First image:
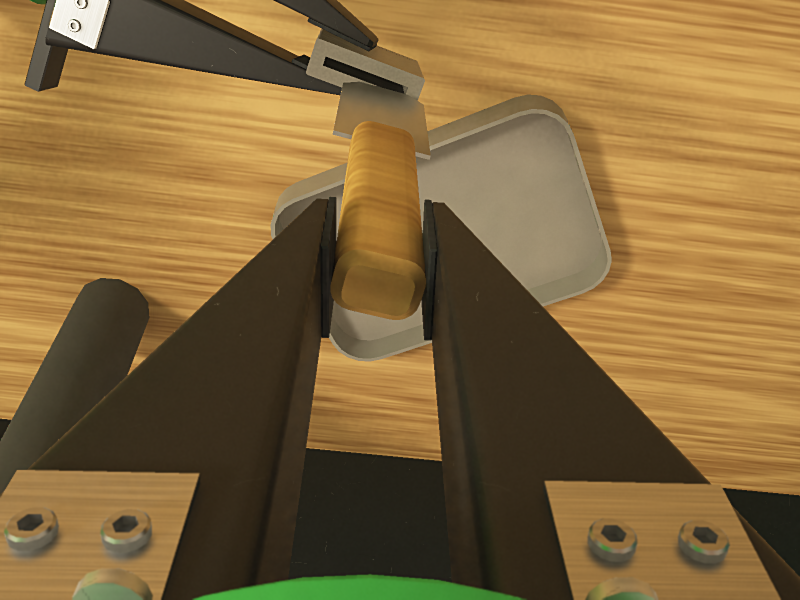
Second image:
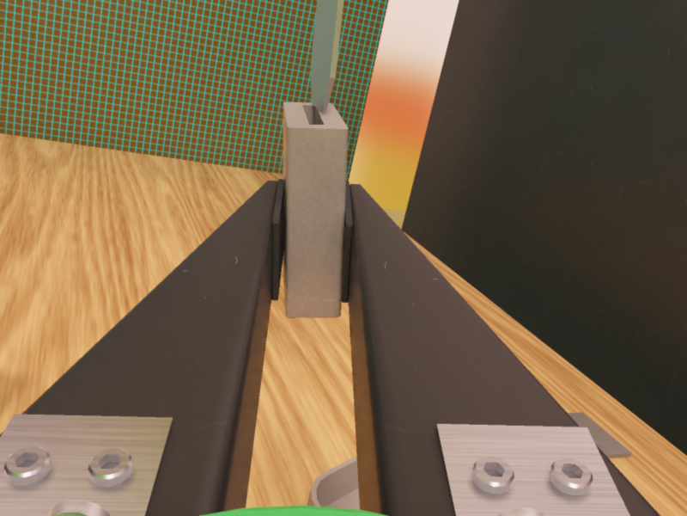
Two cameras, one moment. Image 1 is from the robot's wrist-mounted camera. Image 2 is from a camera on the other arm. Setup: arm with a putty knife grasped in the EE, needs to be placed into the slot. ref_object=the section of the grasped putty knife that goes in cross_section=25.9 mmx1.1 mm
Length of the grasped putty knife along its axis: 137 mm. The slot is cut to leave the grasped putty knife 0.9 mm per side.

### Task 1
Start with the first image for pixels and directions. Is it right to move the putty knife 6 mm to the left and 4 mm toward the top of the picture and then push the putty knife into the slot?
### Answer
No. Tilt the putty knife's back end 4° toward the top of the picture, pivoting on its tip. Roll it 5° clockwise, as seen from its back end. Then make that move, and guide it straight in.

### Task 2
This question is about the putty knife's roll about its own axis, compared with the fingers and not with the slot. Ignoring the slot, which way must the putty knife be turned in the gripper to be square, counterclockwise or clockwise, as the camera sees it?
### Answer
It must be turned counterclockwise in the gripper.

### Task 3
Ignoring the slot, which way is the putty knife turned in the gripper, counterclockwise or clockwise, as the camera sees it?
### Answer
It's turned clockwise in the gripper.
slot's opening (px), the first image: [365, 76]
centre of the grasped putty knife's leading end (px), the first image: [383, 89]
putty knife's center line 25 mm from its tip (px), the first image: [382, 110]
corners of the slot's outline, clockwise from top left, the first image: [325, 56], [408, 87], [404, 96], [322, 65]
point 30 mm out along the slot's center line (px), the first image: [365, 93]
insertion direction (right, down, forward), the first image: [-0.04, -0.41, 0.91]
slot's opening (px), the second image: [312, 114]
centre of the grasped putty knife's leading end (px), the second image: [318, 108]
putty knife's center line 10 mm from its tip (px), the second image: [322, 62]
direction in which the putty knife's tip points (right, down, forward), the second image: [-0.12, 0.94, 0.33]
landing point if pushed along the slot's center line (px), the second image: [318, 109]
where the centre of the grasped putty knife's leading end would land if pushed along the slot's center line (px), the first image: [383, 88]
